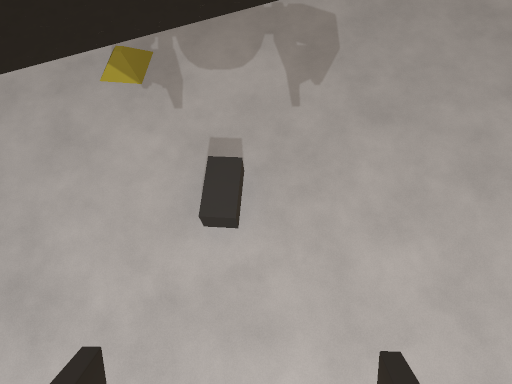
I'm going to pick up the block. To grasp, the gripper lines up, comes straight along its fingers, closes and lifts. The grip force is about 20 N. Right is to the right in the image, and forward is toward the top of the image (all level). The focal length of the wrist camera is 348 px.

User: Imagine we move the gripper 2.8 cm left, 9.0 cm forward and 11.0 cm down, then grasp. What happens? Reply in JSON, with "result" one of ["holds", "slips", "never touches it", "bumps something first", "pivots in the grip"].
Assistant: {"result": "never touches it"}
